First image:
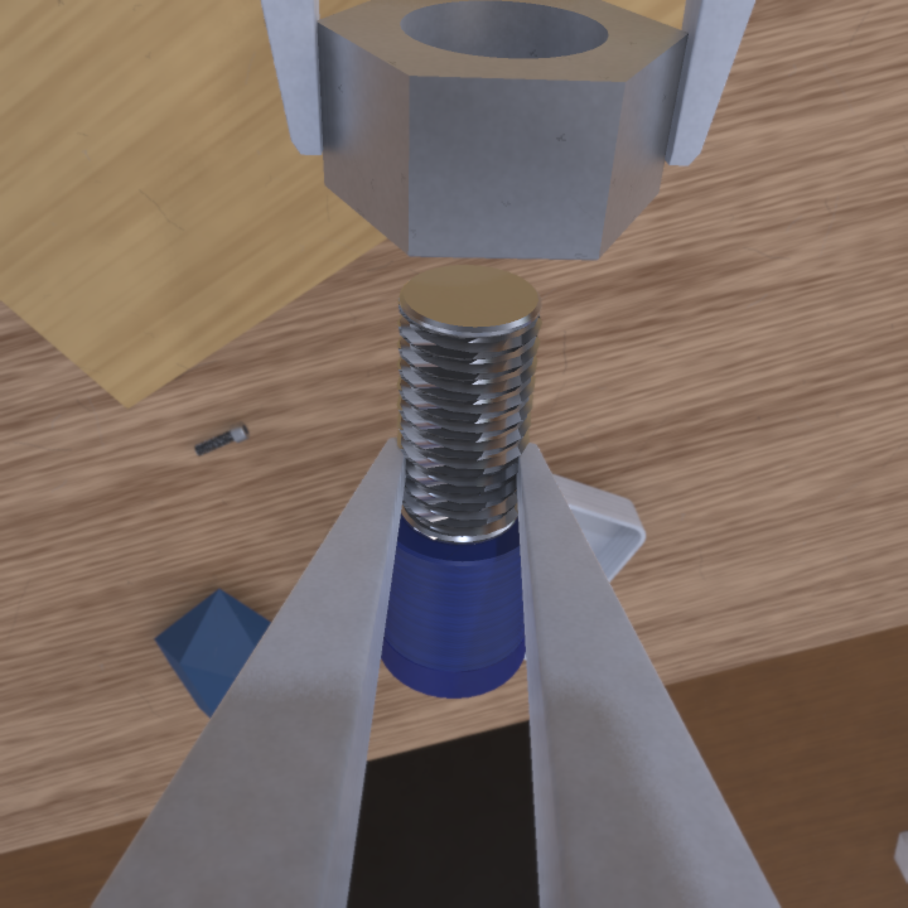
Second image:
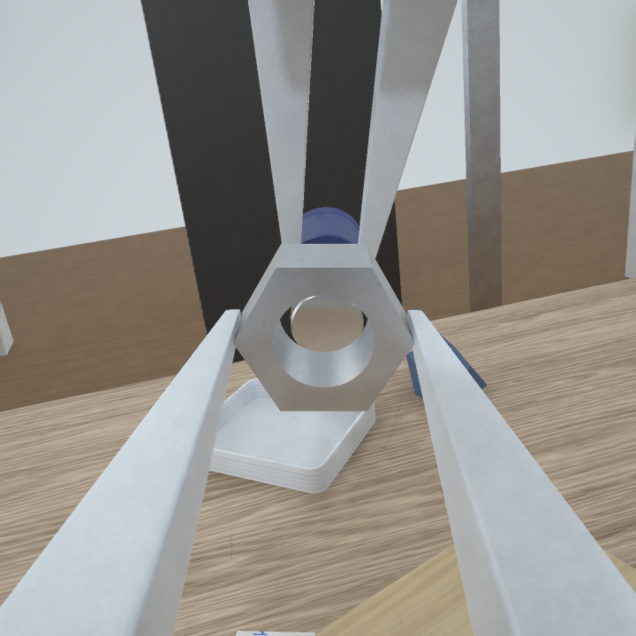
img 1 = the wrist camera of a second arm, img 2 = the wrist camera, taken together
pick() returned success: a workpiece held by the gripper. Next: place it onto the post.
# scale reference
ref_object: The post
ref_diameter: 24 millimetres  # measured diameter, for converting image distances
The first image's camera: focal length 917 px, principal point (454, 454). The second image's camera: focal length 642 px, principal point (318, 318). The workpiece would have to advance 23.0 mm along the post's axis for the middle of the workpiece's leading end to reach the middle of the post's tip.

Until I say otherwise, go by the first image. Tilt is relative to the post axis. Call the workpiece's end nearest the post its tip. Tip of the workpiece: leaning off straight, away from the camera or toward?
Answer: Away
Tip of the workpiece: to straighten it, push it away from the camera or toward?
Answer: Toward
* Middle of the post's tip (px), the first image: (470, 294)
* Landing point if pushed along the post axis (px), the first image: (483, 342)
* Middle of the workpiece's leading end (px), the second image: (323, 311)
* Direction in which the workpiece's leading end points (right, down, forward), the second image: [0.01, -0.38, 0.92]
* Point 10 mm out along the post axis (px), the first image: (474, 235)
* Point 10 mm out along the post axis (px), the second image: (327, 340)
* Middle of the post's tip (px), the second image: (326, 326)
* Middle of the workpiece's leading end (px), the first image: (493, 191)
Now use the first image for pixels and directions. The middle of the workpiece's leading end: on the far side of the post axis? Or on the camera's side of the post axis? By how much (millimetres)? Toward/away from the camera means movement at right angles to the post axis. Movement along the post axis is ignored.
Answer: Camera's side, 15.5 mm
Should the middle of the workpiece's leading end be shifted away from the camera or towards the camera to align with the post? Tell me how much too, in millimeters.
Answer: Away, 15.5 mm
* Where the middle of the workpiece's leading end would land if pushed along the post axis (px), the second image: (323, 280)
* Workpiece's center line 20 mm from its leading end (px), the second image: (323, 342)
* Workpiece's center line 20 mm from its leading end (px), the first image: (504, 30)
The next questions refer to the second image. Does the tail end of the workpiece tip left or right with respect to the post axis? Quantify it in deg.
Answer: 0 degrees
